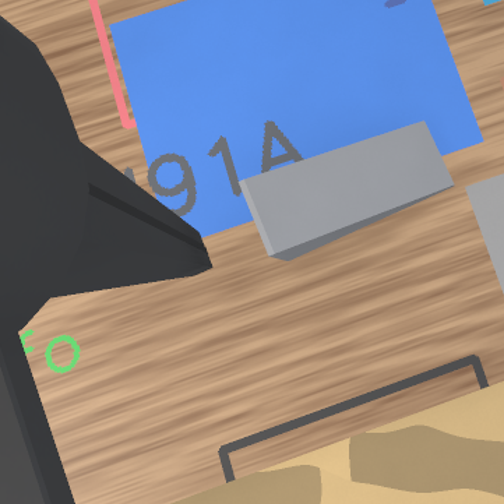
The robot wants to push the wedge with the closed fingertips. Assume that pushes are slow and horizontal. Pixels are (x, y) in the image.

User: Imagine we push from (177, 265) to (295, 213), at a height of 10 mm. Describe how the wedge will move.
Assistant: It slides along with almost no turn.
